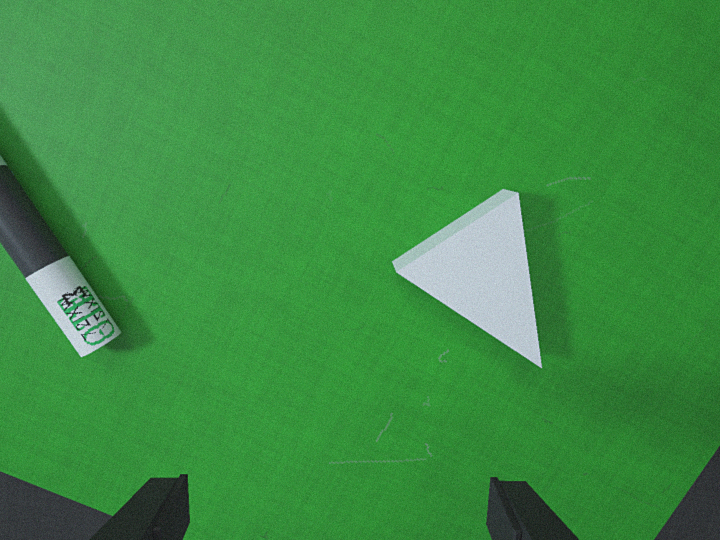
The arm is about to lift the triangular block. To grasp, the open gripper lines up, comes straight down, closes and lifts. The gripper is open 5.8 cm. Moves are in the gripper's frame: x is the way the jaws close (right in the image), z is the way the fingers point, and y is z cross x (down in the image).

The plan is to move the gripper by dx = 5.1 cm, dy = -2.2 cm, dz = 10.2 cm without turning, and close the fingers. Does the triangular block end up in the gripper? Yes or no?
No
